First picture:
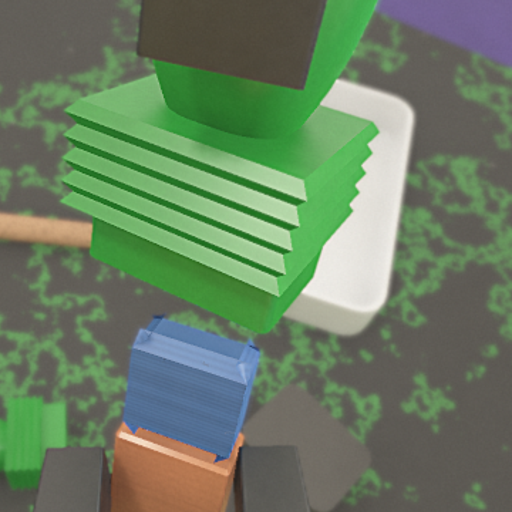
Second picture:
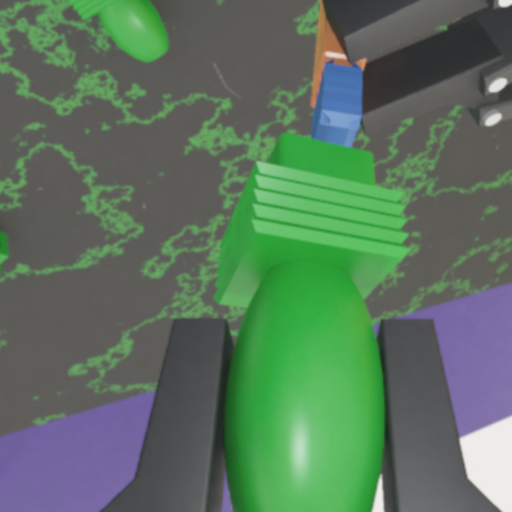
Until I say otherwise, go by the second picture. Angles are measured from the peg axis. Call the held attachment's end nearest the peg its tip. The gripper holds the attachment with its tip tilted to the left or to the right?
The tip is tilted to the left.
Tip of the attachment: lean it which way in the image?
Right
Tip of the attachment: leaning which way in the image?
Left
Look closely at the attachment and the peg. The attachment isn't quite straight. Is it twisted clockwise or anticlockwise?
clockwise
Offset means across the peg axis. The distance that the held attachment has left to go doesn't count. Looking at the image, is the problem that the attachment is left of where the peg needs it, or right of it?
It's left of it.
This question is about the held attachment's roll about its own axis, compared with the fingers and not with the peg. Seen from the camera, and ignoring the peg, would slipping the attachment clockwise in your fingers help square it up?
No
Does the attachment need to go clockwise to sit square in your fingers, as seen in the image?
No
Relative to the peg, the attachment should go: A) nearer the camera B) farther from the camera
A
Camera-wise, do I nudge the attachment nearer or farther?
nearer
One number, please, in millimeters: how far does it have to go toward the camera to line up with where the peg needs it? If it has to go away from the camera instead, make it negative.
+1.7 mm
